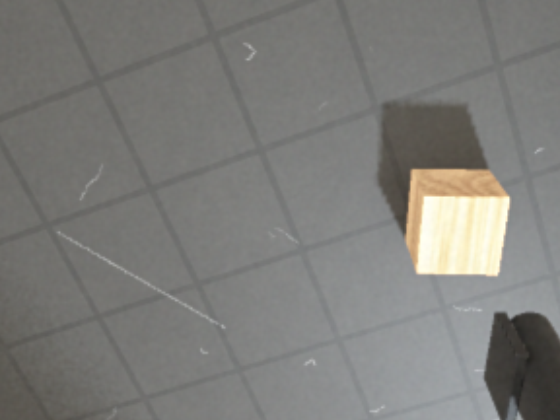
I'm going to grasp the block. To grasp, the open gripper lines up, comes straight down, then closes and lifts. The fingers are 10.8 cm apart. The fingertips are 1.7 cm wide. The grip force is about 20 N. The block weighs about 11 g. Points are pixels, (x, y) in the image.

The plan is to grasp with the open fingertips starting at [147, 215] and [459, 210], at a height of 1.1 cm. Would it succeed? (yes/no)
no
